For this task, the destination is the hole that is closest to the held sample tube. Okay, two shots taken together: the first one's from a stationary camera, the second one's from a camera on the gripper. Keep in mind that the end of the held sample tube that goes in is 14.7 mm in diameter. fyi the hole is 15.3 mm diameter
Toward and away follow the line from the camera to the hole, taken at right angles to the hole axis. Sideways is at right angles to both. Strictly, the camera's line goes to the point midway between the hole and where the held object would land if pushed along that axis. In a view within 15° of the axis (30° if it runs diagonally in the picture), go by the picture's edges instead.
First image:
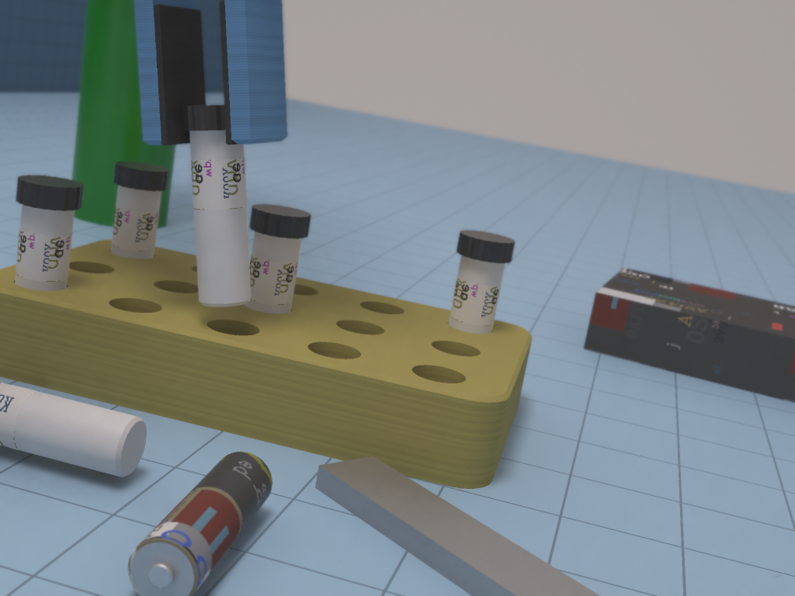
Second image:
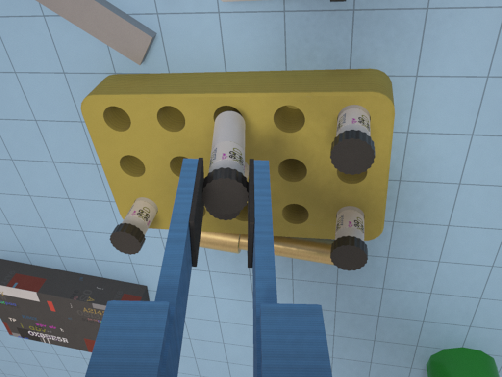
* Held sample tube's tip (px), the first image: (225, 302)
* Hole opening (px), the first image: (233, 327)
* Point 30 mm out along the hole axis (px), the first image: (247, 225)
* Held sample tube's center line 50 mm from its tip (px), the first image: (216, 124)
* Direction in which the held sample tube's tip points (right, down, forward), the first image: [0.02, 0.98, 0.18]
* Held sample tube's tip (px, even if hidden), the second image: (230, 123)
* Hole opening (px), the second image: (228, 119)
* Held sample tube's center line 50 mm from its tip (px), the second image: (225, 188)
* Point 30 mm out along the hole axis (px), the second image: (212, 153)
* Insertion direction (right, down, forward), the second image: [0.19, -0.62, 0.76]
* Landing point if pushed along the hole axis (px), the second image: (233, 116)
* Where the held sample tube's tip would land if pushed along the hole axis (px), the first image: (221, 326)

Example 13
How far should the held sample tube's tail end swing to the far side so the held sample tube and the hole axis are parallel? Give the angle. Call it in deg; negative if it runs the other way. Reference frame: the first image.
-4.2

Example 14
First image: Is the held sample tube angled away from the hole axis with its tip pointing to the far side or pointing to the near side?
Near side

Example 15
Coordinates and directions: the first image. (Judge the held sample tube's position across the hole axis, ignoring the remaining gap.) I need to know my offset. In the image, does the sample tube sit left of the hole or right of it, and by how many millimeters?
Left of it, 3.2 mm

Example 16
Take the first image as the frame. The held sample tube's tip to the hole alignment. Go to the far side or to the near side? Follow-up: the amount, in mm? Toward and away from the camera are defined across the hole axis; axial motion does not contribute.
Far side, 0.8 mm

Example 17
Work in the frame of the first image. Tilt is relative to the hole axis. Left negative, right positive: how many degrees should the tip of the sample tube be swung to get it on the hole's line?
-10.5°

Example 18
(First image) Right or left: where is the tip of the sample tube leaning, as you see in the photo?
right
